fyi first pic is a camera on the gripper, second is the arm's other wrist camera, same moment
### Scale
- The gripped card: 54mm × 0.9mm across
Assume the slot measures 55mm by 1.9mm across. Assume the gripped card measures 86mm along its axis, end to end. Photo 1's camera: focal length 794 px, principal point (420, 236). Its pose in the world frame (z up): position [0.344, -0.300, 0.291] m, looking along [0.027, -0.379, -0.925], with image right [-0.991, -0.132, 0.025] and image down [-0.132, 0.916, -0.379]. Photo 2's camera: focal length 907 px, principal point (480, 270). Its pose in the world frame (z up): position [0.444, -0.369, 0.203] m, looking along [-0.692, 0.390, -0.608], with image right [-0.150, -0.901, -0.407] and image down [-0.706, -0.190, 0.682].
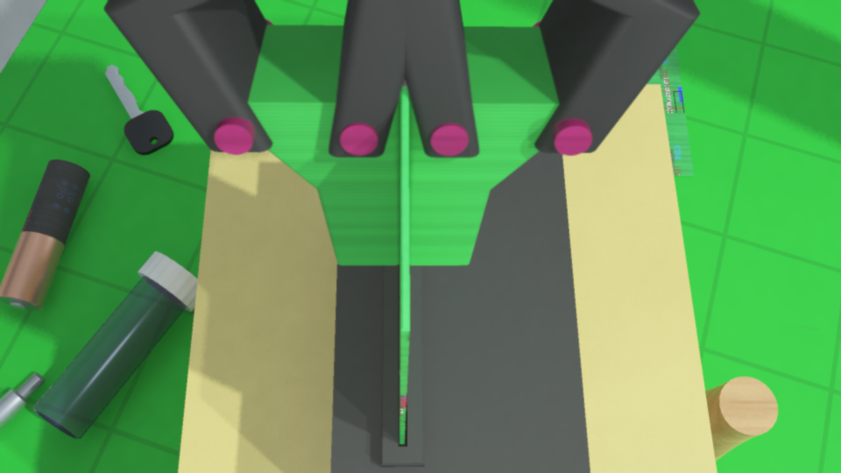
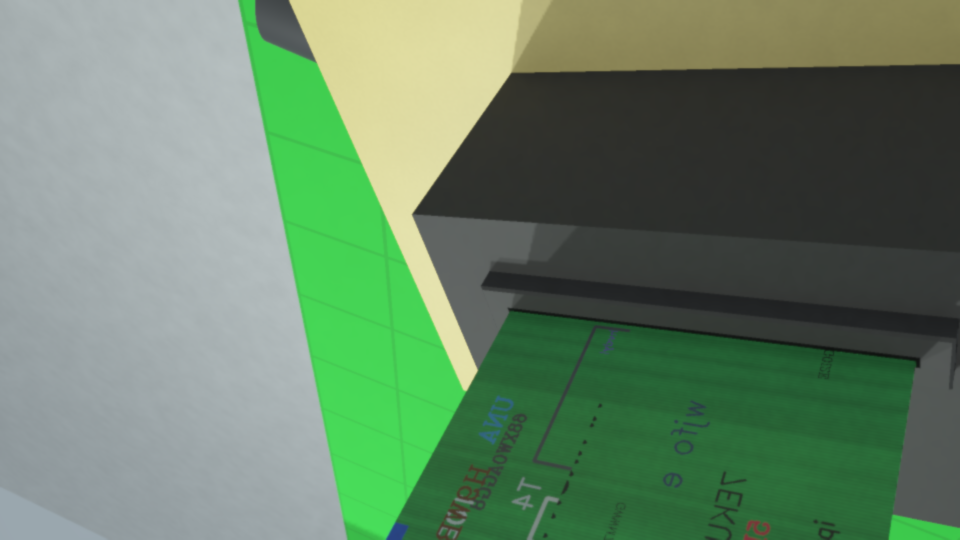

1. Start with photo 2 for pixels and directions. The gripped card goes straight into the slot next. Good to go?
Yes. It's lined up and straight, so push it straight in.

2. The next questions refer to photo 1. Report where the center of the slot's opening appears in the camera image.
(402, 316)

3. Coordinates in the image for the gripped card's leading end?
(401, 316)

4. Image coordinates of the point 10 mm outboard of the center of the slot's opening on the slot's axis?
(402, 302)

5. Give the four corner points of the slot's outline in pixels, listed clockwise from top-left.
(398, 203), (406, 203), (407, 444), (398, 444)

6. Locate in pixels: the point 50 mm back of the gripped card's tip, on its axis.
(403, 226)

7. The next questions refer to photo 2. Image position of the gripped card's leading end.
(691, 334)

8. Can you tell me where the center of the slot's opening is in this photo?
(691, 334)

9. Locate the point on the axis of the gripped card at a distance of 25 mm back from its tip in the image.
(634, 491)

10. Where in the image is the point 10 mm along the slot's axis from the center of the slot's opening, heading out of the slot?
(671, 392)

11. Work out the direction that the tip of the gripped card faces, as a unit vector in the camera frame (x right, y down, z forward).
[0.41, -0.68, 0.61]

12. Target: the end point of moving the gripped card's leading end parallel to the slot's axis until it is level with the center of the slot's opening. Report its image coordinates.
(691, 334)

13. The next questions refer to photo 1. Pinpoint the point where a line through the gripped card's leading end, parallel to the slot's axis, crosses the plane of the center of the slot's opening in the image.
(401, 316)
